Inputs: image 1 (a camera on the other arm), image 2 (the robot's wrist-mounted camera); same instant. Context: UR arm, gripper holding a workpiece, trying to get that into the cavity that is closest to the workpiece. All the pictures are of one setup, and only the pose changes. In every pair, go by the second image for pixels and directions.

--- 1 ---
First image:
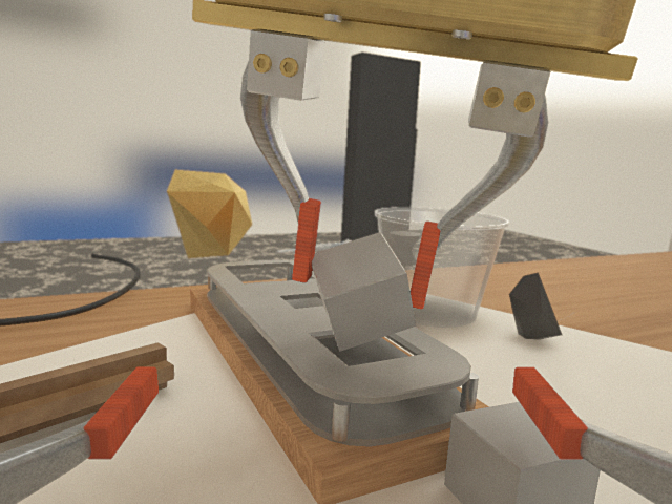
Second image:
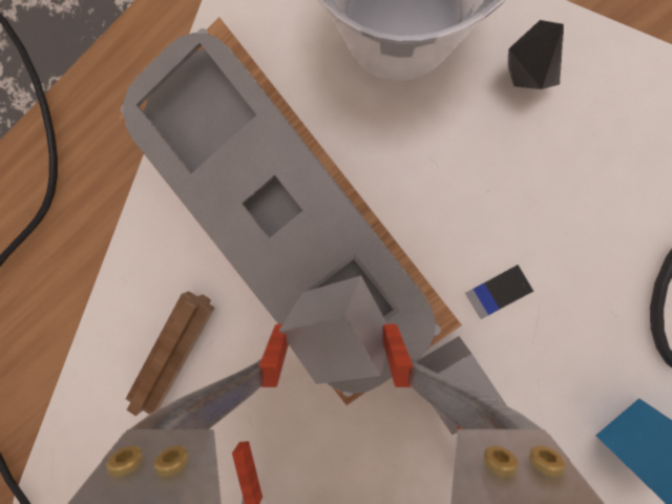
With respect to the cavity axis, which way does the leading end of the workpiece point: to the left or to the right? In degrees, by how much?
10° right
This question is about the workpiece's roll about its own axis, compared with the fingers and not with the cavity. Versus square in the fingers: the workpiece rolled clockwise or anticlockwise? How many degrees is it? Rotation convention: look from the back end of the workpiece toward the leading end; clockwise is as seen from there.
29° anticlockwise
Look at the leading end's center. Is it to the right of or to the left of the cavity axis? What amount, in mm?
0.0 mm
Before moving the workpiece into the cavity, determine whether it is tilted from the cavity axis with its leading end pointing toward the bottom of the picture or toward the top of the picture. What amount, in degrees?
25° up
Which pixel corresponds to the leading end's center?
(346, 310)
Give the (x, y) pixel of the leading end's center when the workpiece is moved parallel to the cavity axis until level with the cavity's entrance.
(348, 304)
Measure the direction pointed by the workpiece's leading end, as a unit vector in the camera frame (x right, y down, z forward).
[0.28, -0.49, 0.82]

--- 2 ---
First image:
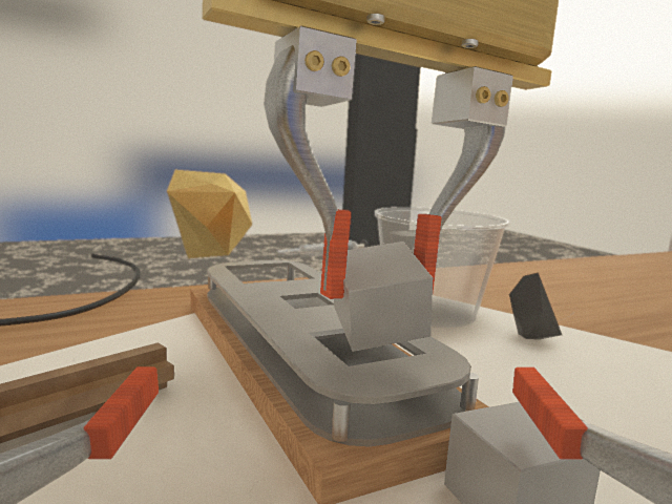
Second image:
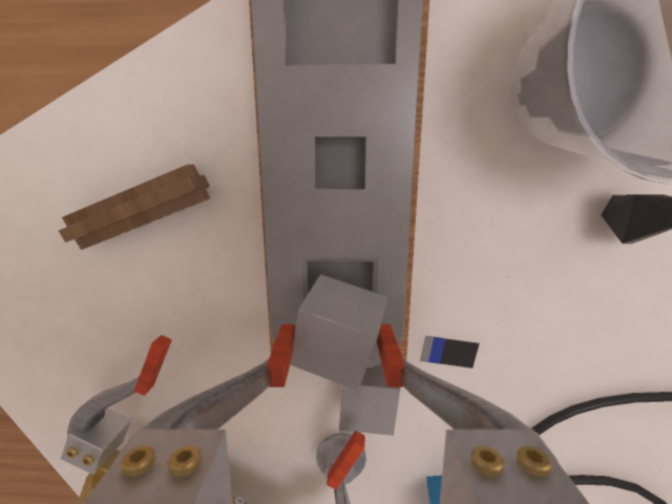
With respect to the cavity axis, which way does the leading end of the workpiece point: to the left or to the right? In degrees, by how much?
12° right
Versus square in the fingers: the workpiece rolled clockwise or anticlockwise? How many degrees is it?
12° clockwise
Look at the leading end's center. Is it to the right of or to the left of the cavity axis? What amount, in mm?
3.3 mm right
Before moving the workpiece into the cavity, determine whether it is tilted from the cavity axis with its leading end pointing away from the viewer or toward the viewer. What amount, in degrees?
12° toward
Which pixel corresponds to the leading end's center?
(346, 311)
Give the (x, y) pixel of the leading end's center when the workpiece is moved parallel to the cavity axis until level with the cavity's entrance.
(346, 302)
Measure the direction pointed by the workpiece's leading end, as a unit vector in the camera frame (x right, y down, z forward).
[0.27, -0.44, 0.85]
